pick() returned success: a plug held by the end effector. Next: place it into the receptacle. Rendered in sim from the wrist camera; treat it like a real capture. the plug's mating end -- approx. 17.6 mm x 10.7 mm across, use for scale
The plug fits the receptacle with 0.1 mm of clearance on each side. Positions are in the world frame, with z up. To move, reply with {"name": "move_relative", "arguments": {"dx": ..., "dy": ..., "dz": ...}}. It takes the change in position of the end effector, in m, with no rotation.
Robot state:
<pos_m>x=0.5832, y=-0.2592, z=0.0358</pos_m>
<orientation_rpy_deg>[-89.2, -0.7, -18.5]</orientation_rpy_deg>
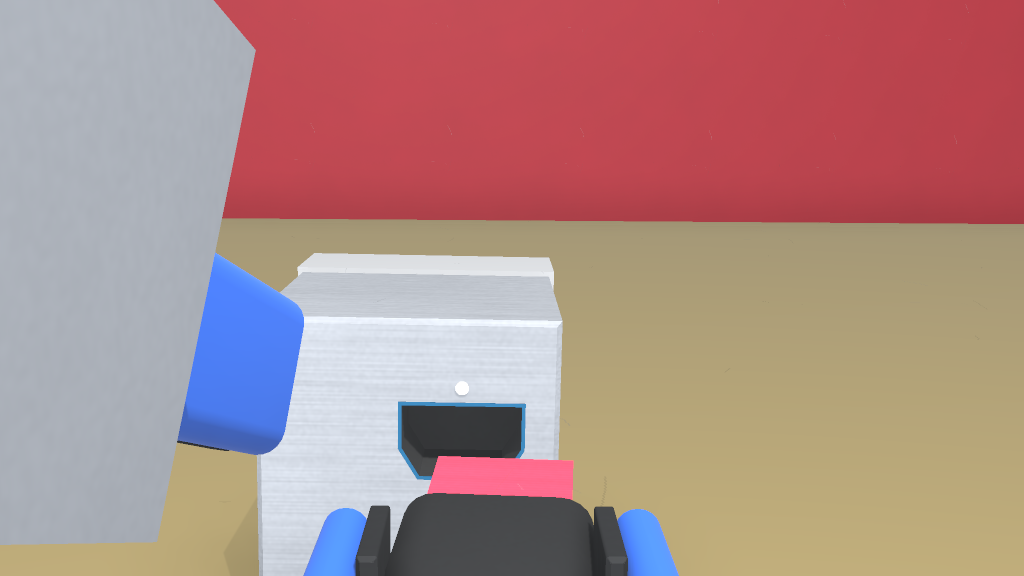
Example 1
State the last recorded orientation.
[-89.2, -0.7, -18.5]
